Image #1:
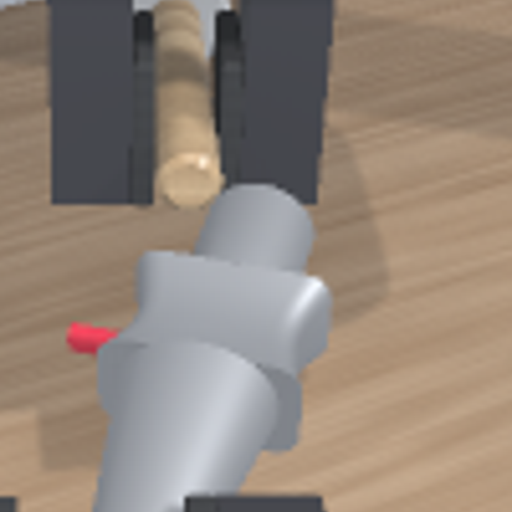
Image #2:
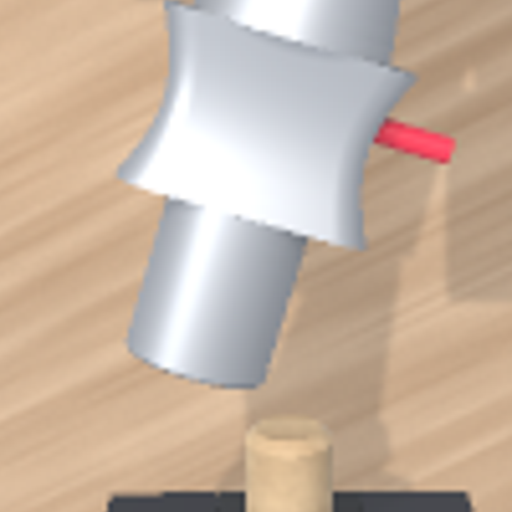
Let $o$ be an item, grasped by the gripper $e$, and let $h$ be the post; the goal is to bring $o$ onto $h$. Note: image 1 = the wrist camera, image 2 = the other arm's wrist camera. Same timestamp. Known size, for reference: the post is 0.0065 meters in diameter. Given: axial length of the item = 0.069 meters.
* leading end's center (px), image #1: (261, 225)
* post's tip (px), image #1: (190, 186)
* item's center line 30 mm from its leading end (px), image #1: (183, 437)
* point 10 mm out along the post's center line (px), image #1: (194, 235)
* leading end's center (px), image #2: (194, 365)
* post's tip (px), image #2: (288, 427)
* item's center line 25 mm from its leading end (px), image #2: (292, 34)
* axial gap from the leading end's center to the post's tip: 4 mm
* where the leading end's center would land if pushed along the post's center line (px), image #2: (195, 415)
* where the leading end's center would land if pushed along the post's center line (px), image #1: (258, 206)
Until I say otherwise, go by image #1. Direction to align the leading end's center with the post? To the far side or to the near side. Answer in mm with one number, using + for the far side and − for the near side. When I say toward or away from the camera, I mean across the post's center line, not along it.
-3
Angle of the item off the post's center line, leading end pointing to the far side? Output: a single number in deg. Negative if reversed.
-8
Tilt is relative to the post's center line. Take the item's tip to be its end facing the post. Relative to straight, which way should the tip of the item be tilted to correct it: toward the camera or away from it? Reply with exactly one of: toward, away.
away
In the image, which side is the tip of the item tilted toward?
Right
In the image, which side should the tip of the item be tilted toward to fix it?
Left
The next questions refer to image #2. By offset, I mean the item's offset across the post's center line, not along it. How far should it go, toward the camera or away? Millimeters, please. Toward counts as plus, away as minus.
+2 mm
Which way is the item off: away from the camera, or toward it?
away
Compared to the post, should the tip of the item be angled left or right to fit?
Right.
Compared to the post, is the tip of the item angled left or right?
Left.
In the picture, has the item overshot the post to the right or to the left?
It has overshot to the left.
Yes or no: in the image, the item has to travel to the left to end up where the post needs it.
No
